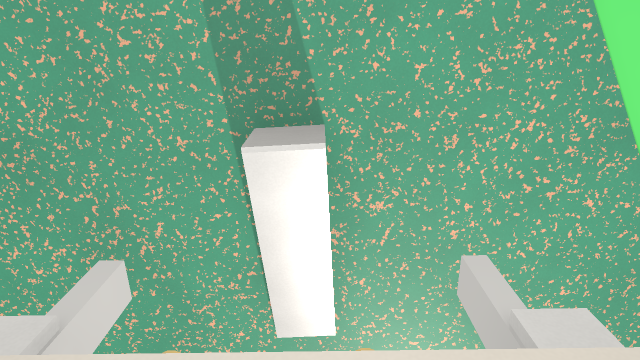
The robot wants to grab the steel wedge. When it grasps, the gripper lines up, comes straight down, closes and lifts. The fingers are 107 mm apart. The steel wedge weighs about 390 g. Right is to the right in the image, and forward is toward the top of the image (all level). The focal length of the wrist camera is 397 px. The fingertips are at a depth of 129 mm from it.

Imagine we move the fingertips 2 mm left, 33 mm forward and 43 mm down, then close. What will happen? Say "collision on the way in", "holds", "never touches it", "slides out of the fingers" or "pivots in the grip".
holds

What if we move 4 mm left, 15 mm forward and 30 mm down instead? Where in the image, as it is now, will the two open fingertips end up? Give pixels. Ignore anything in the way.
[148, 200] and [427, 196]

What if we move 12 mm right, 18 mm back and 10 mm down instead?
[183, 305] and [478, 301]

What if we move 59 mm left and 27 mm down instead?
[8, 239] and [283, 235]

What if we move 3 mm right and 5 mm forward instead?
[135, 266] and [468, 262]

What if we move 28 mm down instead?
[161, 238] and [435, 234]

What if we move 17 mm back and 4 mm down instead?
[141, 315] and [449, 310]
